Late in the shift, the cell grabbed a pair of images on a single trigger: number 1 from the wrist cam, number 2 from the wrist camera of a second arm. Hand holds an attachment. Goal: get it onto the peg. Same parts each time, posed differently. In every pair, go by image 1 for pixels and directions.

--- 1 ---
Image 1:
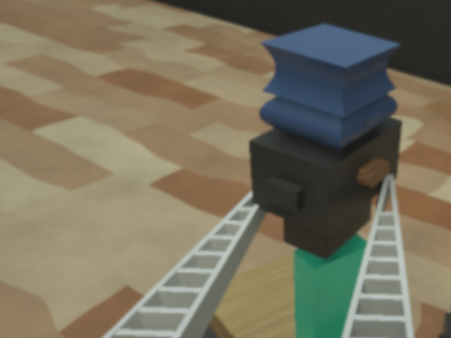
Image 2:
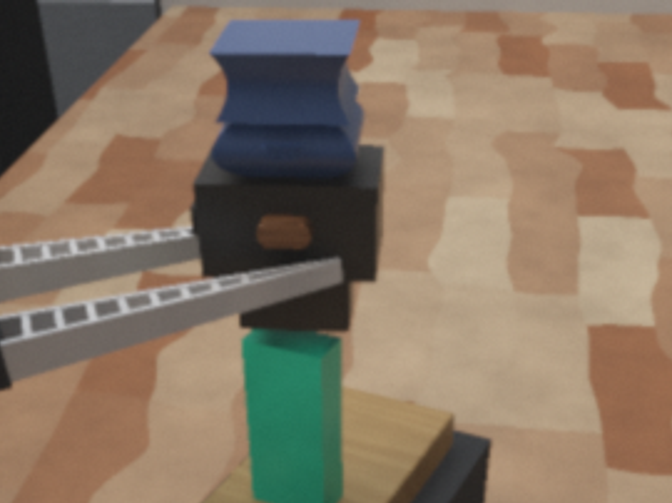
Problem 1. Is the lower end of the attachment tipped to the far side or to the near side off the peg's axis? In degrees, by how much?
0°

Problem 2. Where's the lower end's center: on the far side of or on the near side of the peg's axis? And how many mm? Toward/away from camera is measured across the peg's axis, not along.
2.9 mm to the far side

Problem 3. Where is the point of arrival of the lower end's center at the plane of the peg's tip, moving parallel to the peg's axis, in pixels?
(328, 242)

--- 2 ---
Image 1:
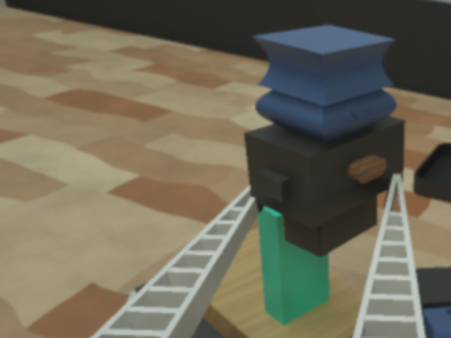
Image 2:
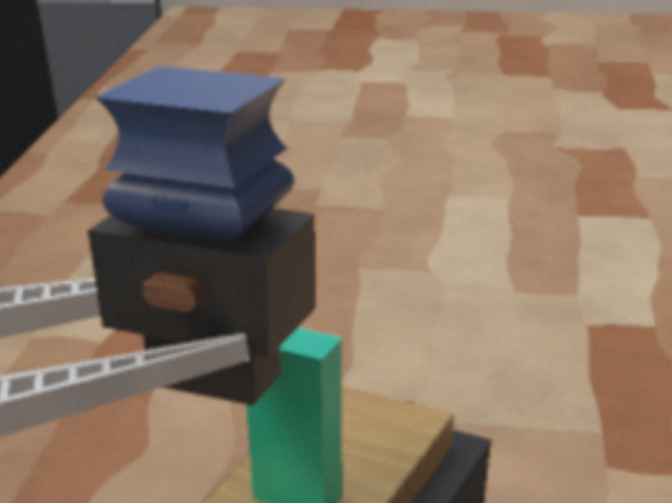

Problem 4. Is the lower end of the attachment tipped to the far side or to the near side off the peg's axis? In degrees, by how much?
2° to the near side

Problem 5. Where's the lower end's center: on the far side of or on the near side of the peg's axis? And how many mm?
27.5 mm to the near side

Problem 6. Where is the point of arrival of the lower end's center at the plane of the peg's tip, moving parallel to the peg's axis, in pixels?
(332, 236)
